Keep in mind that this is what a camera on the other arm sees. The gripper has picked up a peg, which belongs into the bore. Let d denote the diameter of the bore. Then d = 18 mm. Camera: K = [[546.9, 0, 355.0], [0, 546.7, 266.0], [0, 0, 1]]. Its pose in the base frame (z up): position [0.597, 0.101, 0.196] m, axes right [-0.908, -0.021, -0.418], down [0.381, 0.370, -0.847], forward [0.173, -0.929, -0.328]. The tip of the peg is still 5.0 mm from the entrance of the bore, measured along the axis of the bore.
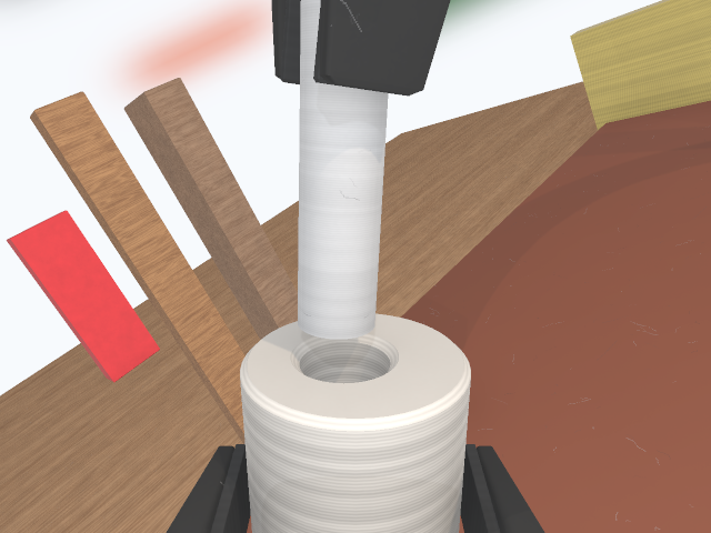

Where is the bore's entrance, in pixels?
(344, 354)

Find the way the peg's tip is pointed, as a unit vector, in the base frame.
[0.45, 0.07, -0.89]

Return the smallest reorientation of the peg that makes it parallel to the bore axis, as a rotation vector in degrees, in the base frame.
[-1, 2, 0]

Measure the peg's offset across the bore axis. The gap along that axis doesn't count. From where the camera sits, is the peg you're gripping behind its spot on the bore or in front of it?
Behind

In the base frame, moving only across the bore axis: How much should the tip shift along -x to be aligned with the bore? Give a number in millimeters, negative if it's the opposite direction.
+1.8

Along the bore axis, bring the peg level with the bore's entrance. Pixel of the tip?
(336, 344)

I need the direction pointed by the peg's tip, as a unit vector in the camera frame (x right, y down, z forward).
[-0.04, 0.95, 0.31]

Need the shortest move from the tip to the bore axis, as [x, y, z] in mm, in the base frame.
[-1.8, 4.2, -0.6]

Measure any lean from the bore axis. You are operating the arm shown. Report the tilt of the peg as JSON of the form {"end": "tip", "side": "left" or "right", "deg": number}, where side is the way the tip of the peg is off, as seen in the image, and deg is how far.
{"end": "tip", "side": "left", "deg": 2}

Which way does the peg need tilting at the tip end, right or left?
Right

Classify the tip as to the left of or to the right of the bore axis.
left

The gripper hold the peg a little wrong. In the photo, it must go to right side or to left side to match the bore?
Right side

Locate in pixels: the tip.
(336, 322)
